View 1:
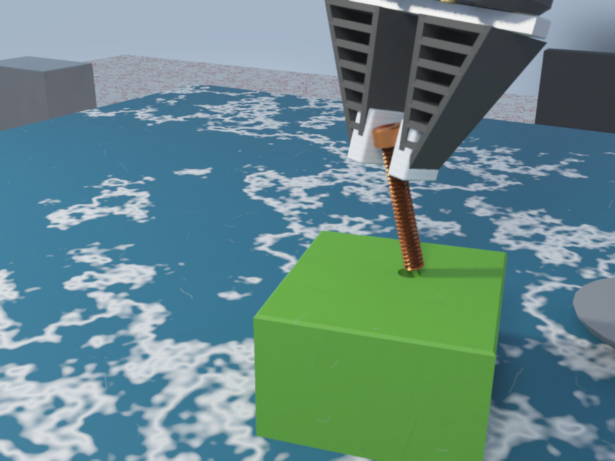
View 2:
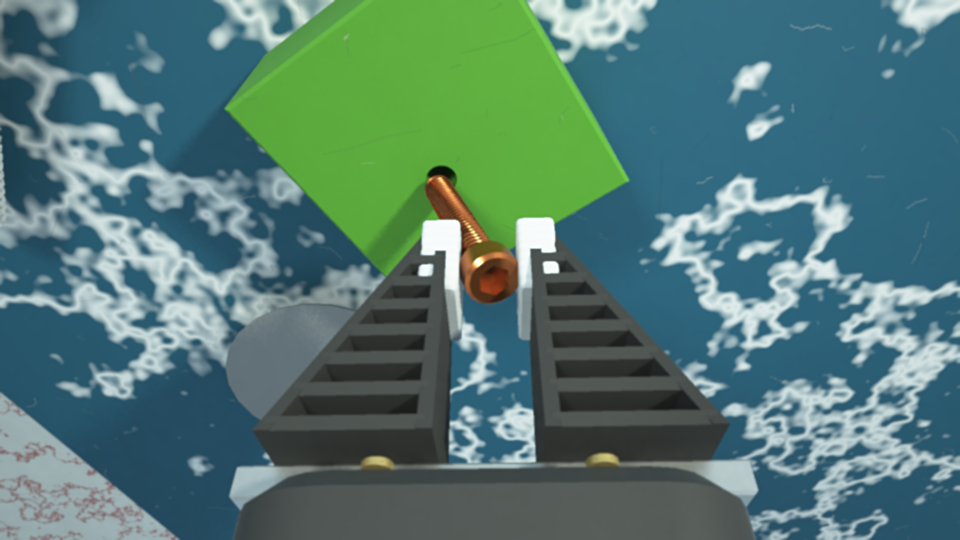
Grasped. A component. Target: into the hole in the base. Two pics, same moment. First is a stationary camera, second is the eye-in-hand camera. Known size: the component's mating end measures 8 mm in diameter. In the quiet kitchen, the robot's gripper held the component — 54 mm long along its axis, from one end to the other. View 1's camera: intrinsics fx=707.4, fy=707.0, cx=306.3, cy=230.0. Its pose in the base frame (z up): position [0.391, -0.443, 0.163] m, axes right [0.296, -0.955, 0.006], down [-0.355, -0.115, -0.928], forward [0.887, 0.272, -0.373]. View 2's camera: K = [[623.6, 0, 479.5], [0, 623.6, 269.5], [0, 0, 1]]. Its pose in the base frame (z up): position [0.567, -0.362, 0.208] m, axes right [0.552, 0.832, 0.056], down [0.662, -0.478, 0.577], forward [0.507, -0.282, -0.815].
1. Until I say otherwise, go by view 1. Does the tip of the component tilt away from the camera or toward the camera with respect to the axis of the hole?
toward
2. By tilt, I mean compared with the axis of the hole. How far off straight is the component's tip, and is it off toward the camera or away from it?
4°, toward the camera
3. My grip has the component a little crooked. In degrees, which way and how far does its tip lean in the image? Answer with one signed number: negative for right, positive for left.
-14°
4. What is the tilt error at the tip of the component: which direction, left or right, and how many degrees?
Right, 14°
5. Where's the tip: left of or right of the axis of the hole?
right
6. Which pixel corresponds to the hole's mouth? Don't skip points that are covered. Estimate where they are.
(409, 272)
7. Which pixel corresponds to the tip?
(414, 267)
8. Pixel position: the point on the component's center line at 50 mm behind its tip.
(390, 137)
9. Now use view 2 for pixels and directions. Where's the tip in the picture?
(438, 188)
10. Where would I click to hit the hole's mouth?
(441, 179)
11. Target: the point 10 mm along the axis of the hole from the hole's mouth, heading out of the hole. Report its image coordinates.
(441, 196)
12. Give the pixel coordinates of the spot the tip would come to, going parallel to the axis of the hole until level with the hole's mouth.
(438, 184)
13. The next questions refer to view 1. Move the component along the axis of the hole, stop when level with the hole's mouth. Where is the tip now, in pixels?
(414, 272)
